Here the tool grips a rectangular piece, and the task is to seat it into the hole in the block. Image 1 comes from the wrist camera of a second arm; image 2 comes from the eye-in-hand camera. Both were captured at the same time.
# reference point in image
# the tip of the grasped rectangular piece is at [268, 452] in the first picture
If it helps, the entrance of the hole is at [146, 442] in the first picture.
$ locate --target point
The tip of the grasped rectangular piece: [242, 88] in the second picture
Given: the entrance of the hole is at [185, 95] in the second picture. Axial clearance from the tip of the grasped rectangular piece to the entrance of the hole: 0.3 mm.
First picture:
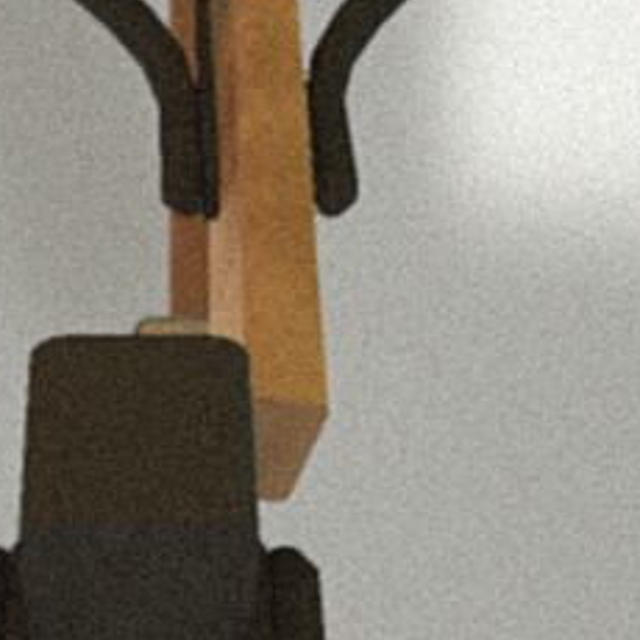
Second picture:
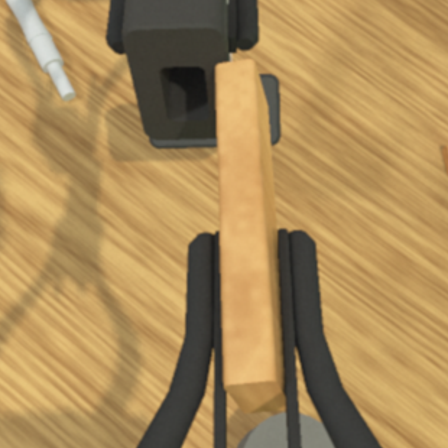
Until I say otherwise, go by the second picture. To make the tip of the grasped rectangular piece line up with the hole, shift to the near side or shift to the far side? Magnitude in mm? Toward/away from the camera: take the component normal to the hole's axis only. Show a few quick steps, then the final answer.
Tip at [242, 88], hole at [185, 95]
Gap along the axis ≈ 0.3 mm
Pushed straight in, it lands at [242, 87]
Its miss has a component of 8.7 px to the near side
Scale that way ≈ 3.1 px/mm
Offset = 8.7 / 3.1 = 2.8 mm
Final answer: far side, 2.8 mm
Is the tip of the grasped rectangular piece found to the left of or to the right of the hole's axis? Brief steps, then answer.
Tip at [242, 88], hole at [185, 95]
Gap along the axis ≈ 0.3 mm
Pushed straight in, it lands at [242, 87]
Its miss has a component of 57.0 px right
Scale that way ≈ 5.02 px/mm
Offset = 57.0 / 5.02 = 11.4 mm
Final answer: right
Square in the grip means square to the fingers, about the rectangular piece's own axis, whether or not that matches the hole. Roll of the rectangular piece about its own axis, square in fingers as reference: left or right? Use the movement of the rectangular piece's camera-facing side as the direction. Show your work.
Across its tip, its midline runs from [223, 91] to [261, 85]
Square in the fingers, that would run from [222, 88] to [262, 87]
So it's rolled about 10° left
Final answer: left
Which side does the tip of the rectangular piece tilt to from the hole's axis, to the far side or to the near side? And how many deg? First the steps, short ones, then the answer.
Tip at [242, 88]
50 mm back along its center line: [255, 335]
If it were straight, that would be at [247, 335]
The difference has a component of 0.2 px to the near side
At about 2.19 px/mm, that's 0.2 / 2.19 = 0.1 mm
Its rear end leans asin(0.1 / 50) = 0° that way
Final answer: 0 degrees
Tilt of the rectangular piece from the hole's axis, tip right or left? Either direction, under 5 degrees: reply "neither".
neither
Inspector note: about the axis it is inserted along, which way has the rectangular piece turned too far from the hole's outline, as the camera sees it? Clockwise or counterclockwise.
counterclockwise
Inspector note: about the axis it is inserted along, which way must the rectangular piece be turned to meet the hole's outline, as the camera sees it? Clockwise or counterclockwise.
clockwise
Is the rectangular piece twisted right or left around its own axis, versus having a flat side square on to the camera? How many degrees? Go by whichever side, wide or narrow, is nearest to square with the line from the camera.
left, 9 degrees
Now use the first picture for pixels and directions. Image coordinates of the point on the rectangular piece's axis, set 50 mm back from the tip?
[254, 99]
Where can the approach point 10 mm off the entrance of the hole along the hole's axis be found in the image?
[146, 357]
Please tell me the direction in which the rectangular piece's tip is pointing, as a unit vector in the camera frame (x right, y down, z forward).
[-0.02, 0.77, -0.63]
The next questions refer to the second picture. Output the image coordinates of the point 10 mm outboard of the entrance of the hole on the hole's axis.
[184, 136]
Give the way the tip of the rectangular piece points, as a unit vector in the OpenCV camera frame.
[-0.04, -0.82, 0.57]
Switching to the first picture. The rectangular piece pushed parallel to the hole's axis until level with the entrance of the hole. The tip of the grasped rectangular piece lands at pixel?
[268, 455]
